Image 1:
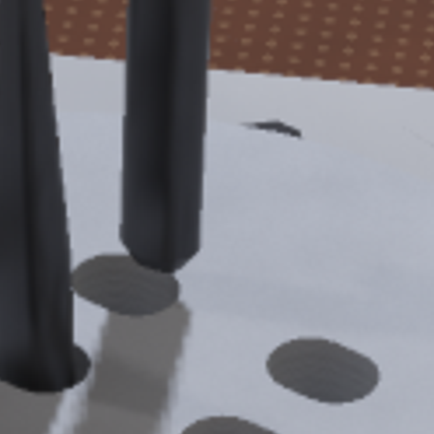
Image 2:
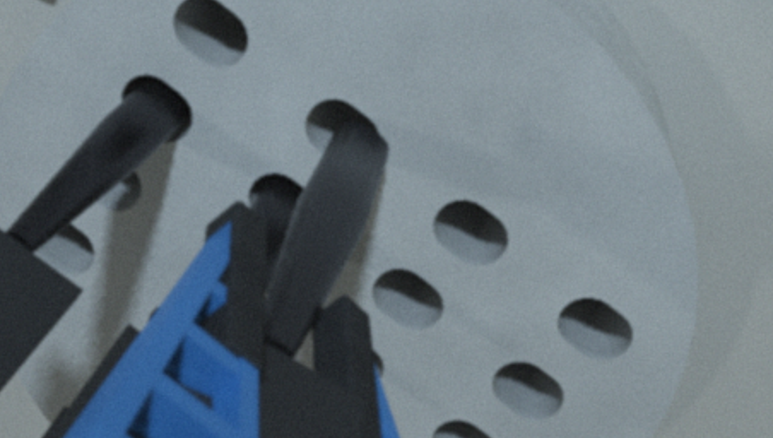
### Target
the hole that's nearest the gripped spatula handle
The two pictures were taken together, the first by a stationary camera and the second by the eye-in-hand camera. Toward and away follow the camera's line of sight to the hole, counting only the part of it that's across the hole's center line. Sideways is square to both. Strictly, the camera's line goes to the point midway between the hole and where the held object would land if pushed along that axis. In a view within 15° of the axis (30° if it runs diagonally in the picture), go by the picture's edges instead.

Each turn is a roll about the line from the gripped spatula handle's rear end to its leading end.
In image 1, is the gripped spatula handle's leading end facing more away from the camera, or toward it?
Away

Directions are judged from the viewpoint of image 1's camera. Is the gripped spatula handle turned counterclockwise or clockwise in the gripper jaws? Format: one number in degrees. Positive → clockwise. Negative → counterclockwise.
-19

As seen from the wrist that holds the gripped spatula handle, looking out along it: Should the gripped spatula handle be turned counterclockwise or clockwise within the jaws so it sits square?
Clockwise

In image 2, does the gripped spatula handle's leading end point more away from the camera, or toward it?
Away
